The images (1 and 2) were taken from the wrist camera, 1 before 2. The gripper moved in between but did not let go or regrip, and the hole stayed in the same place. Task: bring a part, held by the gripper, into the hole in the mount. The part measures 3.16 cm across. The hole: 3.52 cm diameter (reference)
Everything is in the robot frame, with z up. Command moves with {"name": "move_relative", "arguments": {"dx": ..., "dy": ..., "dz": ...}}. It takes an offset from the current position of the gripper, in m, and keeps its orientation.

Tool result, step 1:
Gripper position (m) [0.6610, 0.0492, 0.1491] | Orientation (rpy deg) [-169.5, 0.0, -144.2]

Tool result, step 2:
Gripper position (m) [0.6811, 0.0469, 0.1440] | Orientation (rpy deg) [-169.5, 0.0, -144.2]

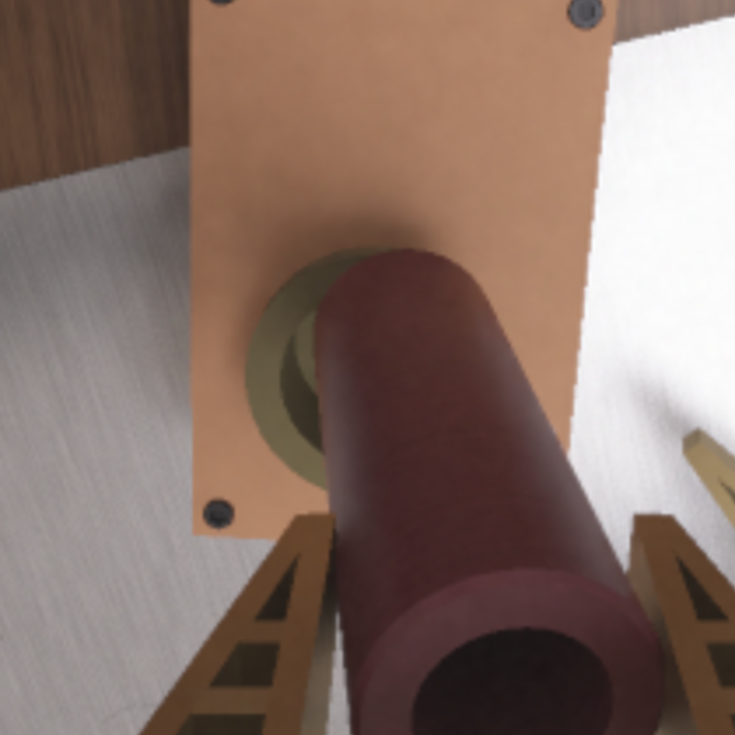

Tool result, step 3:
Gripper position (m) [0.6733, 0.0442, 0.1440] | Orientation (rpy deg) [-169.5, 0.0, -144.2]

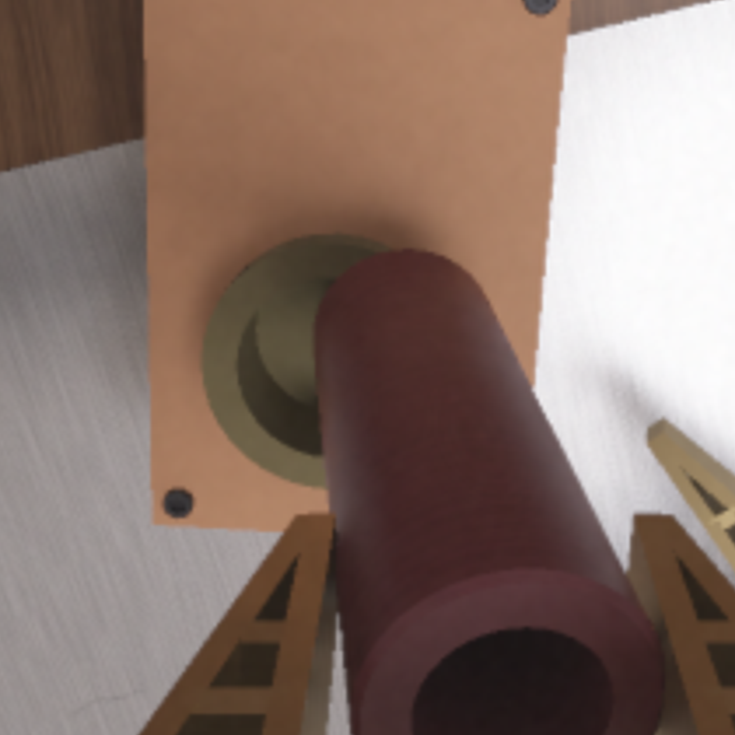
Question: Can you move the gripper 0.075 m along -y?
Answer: {"name": "move_relative", "arguments": {"dx": 0.0000, "dy": -0.0750, "dz": 0.0000}}
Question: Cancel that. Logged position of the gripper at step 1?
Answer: [0.6610, 0.0492, 0.1491]
